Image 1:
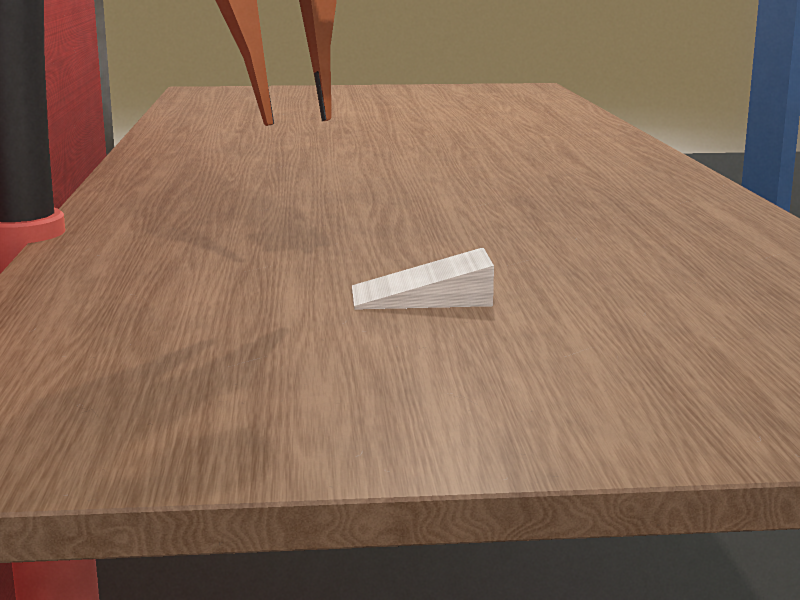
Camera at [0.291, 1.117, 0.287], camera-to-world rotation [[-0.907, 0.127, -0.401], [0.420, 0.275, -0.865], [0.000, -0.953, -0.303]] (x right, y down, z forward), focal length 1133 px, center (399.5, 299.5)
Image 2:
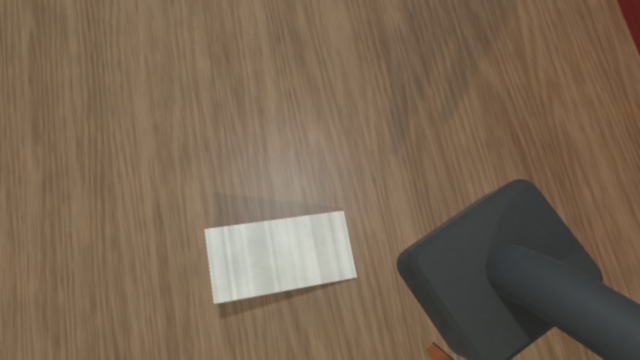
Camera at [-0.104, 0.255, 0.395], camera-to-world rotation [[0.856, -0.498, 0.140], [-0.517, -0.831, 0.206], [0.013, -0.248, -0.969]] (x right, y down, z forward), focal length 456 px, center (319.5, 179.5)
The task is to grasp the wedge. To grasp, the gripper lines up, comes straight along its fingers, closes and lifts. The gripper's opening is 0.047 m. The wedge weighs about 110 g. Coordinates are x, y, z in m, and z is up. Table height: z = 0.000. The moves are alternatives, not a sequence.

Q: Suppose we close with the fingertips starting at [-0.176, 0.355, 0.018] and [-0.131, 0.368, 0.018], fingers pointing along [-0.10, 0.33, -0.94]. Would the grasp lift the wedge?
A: No

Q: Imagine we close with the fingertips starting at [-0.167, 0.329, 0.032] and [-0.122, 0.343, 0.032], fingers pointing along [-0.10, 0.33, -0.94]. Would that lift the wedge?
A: No

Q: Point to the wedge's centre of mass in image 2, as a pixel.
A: [264, 258]
